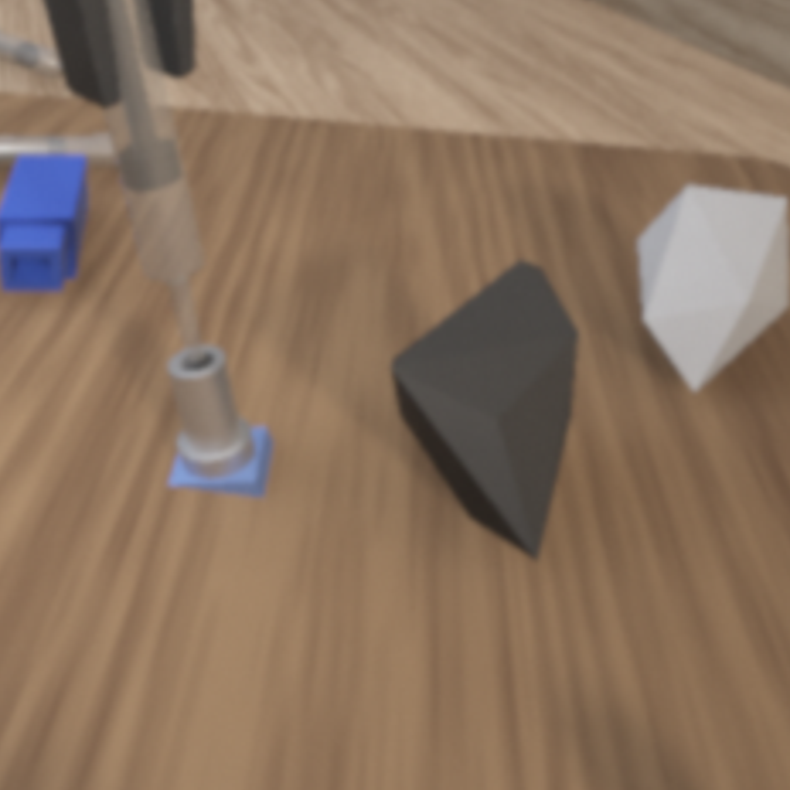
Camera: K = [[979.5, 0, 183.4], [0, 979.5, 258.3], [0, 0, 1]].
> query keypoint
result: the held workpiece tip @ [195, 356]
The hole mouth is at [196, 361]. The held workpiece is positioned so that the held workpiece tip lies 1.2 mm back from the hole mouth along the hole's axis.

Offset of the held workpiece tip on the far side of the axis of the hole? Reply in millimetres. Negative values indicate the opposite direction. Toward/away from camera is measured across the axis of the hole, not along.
0.0
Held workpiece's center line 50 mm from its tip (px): [139, 119]
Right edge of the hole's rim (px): [214, 357]
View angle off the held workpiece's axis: 59 deg
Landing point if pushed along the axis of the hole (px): [196, 361]
